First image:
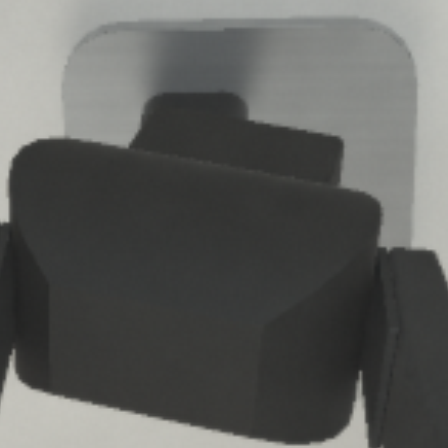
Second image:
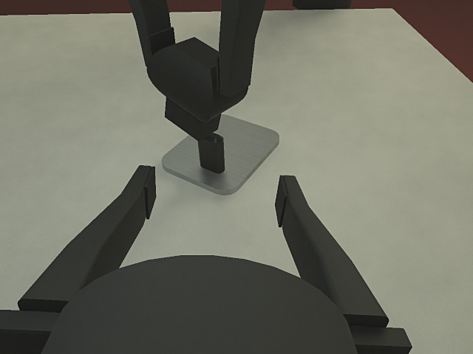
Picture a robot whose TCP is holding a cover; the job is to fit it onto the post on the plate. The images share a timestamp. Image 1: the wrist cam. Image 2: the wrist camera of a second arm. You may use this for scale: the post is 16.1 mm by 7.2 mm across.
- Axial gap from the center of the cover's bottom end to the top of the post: 7 mm
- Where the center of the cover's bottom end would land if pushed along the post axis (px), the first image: (244, 149)
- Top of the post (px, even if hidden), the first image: (189, 186)
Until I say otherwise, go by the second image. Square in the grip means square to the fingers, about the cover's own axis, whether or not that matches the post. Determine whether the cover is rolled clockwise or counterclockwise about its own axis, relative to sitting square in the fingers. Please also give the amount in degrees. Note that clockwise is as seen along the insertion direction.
0 deg
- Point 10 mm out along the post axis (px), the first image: (186, 222)
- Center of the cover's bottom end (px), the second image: (191, 123)
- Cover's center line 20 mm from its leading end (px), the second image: (196, 91)
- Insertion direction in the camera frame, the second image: [0.01, 0.74, 0.67]
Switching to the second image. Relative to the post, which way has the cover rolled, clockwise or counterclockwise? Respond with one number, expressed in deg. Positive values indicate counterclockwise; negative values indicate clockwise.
-6
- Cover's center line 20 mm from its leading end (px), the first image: (203, 256)
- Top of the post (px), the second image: (209, 133)
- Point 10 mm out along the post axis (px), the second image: (208, 118)
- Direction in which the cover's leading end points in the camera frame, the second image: [-0.20, 0.66, 0.72]
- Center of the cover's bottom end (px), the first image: (244, 174)
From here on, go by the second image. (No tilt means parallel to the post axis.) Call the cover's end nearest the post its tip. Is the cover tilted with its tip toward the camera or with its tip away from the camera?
It's tilted 7° with its tip away from the camera.
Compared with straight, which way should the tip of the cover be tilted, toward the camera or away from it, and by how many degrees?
Toward the camera, 7°
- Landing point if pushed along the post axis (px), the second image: (192, 134)
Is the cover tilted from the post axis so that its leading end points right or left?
Left
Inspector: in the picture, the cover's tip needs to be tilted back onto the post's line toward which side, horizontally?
Right
